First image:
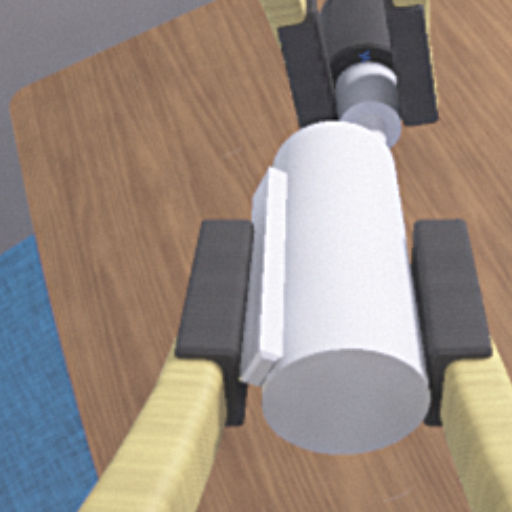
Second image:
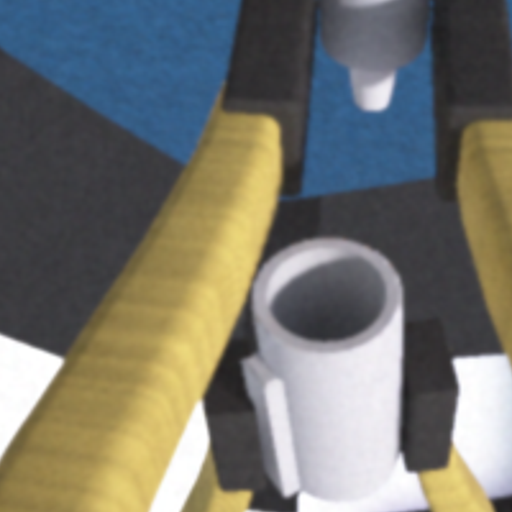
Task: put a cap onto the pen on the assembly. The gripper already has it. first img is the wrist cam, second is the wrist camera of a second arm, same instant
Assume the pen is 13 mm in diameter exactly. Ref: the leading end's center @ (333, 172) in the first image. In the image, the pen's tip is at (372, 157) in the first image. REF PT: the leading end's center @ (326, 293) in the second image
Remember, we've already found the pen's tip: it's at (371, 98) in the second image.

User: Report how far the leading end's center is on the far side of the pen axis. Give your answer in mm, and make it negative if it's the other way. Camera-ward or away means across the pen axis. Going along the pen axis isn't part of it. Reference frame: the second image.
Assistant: -12.5
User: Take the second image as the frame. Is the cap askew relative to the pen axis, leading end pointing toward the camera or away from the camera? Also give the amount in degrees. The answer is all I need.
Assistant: 0°
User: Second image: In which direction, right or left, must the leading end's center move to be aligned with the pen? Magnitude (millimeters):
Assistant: right, 5.1 mm
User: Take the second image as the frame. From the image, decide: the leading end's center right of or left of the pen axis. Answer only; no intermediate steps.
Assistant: left
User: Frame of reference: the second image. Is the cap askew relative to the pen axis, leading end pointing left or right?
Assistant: left
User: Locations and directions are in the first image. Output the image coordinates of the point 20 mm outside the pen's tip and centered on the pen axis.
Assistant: (377, 226)
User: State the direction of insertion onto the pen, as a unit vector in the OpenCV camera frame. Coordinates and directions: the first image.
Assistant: [0.00, -0.46, 0.89]
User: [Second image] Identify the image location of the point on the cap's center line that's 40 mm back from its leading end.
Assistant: (338, 439)
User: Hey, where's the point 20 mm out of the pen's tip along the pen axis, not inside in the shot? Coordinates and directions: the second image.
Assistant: (368, 208)
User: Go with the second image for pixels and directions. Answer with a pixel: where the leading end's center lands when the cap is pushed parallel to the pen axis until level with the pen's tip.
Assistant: (324, 178)
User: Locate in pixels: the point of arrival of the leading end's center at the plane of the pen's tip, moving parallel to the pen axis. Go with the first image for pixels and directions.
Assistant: (333, 100)
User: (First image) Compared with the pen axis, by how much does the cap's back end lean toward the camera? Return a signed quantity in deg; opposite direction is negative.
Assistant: 0
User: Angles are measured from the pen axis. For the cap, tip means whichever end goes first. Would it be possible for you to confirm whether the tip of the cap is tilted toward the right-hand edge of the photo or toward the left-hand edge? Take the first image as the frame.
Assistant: It is tilted toward the left-hand edge.
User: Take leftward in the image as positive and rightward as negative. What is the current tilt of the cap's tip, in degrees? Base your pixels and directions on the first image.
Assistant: 2°
